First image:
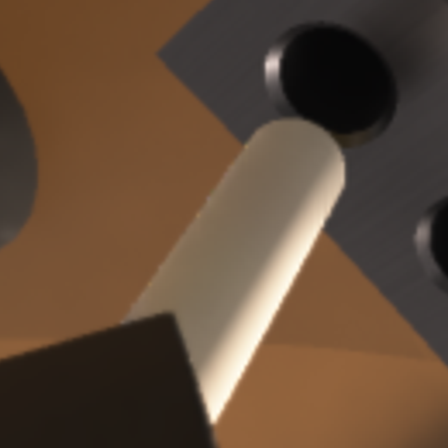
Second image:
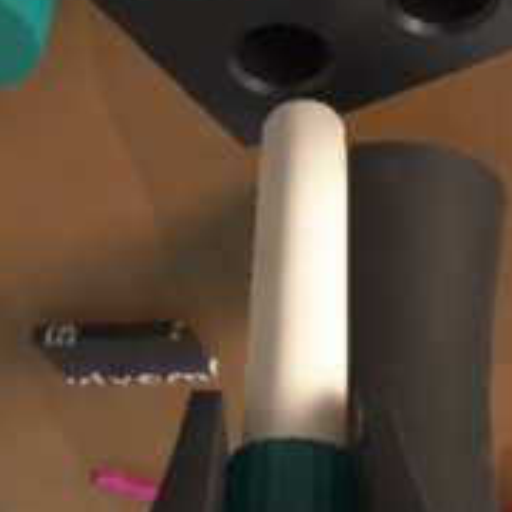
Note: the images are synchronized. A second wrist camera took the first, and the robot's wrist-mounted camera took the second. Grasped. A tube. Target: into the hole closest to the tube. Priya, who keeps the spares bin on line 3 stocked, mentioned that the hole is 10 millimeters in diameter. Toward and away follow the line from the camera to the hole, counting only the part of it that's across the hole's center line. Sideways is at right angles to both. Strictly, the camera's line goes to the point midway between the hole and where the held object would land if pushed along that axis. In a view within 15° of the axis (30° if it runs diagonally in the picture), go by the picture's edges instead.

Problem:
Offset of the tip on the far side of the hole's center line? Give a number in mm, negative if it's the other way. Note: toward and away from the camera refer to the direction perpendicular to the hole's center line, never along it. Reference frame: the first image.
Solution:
1.8
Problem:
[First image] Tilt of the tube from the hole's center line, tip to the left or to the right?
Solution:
left
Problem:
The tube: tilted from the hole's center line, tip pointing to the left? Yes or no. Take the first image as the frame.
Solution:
yes
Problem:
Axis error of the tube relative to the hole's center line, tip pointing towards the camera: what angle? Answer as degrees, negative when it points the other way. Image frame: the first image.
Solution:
-4
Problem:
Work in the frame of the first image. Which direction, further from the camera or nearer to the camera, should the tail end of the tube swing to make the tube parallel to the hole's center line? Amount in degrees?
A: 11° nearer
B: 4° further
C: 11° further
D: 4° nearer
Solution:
B
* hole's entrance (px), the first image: [330, 86]
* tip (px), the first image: [298, 160]
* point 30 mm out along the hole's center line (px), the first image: [172, 280]
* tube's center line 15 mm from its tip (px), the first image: [237, 259]
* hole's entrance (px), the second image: [281, 61]
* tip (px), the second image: [303, 125]
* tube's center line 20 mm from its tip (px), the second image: [298, 288]
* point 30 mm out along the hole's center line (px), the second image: [270, 310]
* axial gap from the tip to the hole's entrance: 8.5 mm
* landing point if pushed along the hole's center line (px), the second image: [305, 63]
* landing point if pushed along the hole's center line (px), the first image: [335, 112]
